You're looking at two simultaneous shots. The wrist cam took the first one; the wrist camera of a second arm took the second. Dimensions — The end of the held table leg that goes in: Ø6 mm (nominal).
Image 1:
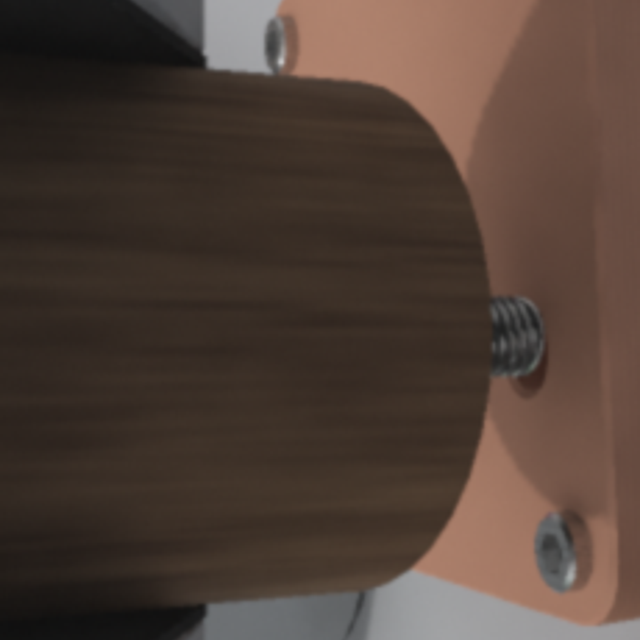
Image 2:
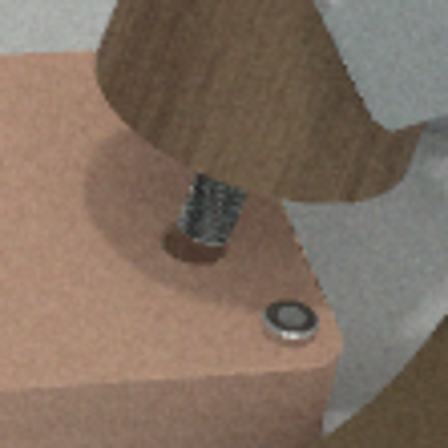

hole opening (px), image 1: [523, 349]
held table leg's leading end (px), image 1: [521, 336]
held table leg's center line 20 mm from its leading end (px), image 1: [283, 336]
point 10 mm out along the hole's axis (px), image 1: [400, 357]
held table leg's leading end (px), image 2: [203, 230]
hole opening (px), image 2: [194, 242]
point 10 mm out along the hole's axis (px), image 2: [208, 168]
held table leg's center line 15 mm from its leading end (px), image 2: [249, 114]
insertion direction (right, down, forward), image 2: [-0.06, 0.79, 0.61]
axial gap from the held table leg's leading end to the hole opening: 1 mm
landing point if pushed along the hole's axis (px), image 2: [202, 235]
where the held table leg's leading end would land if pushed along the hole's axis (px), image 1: [530, 335]
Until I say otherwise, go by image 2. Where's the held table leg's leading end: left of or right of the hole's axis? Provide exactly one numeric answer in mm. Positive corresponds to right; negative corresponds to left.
+1
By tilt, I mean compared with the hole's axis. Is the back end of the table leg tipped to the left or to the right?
right
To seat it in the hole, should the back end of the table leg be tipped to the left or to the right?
left
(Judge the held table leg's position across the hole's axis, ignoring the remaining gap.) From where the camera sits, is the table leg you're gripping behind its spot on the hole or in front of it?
Behind
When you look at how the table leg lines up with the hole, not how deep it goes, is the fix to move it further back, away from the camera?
No
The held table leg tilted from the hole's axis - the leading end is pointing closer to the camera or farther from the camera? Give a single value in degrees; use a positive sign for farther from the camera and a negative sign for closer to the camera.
-7
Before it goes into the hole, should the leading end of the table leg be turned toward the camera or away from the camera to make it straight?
away
